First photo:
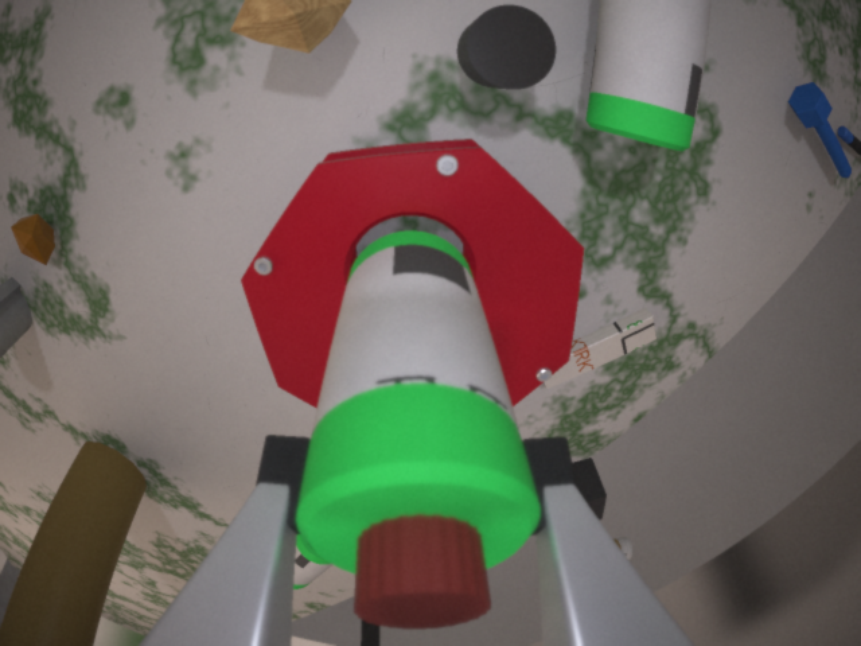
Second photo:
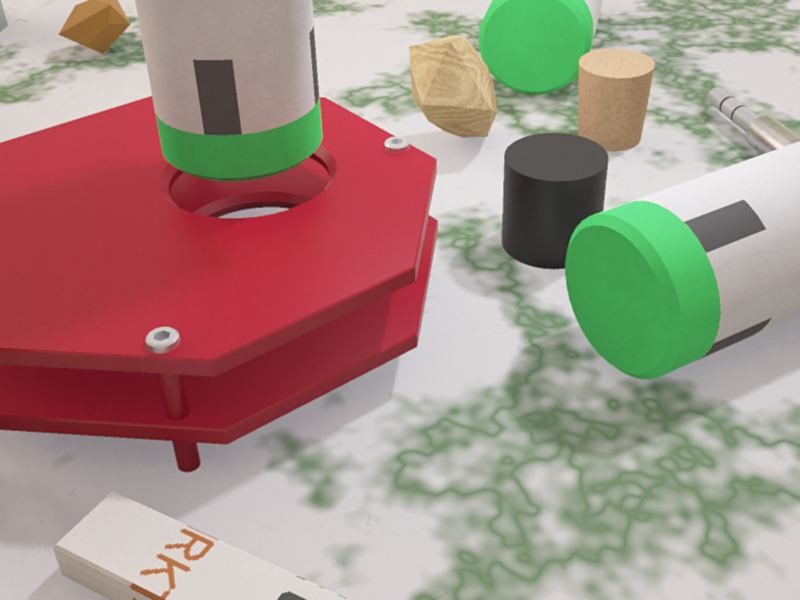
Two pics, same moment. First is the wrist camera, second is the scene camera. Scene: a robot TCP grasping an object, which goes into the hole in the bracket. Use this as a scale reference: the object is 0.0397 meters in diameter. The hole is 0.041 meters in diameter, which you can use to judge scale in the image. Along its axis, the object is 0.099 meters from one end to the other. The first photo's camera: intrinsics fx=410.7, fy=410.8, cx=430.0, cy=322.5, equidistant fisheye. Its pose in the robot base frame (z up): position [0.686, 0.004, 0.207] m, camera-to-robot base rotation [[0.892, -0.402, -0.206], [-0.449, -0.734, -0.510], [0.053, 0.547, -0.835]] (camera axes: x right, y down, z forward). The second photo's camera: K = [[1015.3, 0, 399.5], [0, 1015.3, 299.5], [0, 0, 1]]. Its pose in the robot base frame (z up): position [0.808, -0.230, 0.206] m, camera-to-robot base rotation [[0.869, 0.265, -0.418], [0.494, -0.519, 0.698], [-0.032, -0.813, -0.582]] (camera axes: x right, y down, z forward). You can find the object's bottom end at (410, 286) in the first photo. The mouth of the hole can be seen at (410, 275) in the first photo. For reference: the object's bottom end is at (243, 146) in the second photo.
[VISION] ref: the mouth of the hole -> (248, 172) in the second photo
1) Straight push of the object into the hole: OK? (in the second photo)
Yes. It's lined up and straight, so slide it straight in.
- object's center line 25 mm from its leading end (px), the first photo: (411, 330)
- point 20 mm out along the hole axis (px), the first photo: (411, 305)
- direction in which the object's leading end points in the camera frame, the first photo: [-0.05, -0.54, 0.84]
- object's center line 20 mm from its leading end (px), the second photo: (233, 71)
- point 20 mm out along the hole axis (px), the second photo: (238, 99)
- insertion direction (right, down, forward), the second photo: [0.03, 0.81, 0.58]
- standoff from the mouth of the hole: 7 mm
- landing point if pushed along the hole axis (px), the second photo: (247, 172)
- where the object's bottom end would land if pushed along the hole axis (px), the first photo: (410, 276)
